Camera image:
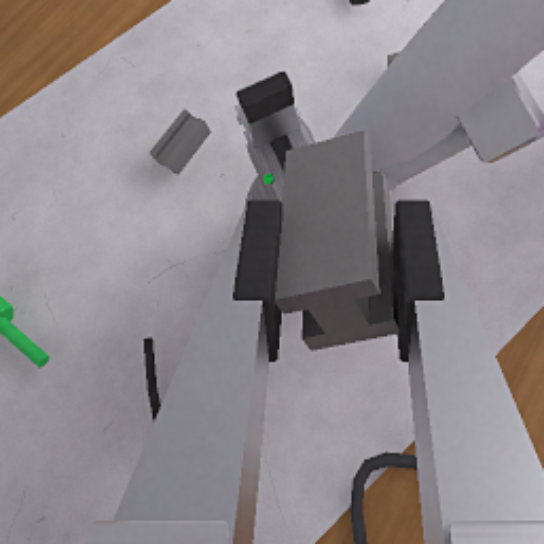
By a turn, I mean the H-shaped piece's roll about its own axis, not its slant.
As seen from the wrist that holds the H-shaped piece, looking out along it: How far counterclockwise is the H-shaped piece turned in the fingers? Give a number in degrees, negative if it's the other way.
20.0
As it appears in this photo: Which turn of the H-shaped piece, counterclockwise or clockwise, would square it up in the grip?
clockwise
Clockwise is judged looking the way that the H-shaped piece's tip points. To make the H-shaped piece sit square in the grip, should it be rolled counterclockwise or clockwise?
clockwise
